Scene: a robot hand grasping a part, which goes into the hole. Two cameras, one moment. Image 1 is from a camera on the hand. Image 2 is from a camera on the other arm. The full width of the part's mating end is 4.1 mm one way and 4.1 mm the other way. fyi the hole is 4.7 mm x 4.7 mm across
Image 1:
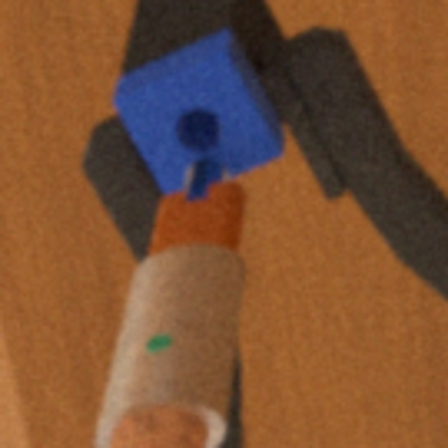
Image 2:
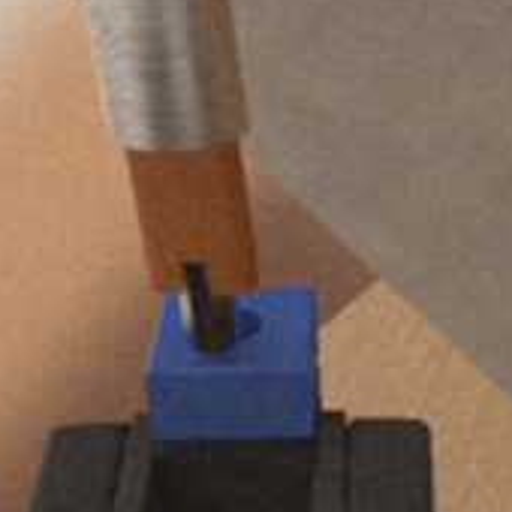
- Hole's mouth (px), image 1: x=198, y=130
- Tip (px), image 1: x=208, y=174
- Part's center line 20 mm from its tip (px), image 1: x=188, y=281
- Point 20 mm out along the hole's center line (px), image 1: x=187, y=219
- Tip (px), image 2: x=215, y=339
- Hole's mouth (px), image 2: x=233, y=324
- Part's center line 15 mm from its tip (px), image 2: x=187, y=175
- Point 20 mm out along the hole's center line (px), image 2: x=218, y=103
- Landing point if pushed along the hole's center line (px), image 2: x=216, y=354
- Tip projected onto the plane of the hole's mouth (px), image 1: x=208, y=168

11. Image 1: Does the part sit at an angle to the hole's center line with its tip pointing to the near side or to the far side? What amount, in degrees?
Near side, 5 degrees

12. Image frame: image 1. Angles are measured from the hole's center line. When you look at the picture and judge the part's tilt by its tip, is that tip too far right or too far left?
The tip is too far right.

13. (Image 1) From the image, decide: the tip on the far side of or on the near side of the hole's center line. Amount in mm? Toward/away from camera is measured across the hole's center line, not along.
Far side, 4 mm

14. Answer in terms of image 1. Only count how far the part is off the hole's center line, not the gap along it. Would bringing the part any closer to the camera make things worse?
No

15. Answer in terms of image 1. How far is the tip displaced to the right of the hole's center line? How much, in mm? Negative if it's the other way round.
2
